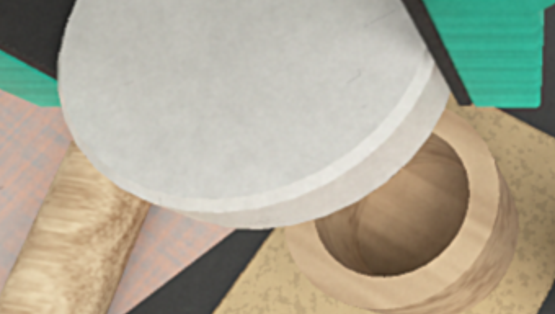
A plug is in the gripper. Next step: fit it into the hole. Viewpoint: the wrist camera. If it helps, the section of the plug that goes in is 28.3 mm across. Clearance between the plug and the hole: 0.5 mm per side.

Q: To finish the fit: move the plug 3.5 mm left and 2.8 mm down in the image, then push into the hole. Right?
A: Yes. It's already straight, so go ahead.
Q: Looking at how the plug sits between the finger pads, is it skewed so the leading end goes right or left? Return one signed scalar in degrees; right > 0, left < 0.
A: 0
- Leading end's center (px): (340, 111)
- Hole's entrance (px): (392, 198)
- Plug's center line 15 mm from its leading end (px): (292, 64)
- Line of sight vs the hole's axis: 23 degrees
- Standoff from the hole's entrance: 36.7 mm
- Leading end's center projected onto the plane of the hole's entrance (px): (412, 183)
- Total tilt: 0 degrees
